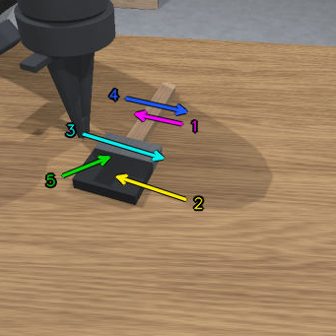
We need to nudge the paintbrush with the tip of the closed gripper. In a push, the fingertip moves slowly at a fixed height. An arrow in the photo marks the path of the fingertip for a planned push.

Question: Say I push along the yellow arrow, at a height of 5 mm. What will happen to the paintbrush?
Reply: It slides, and turns clockwise by about 15° (seen from above).
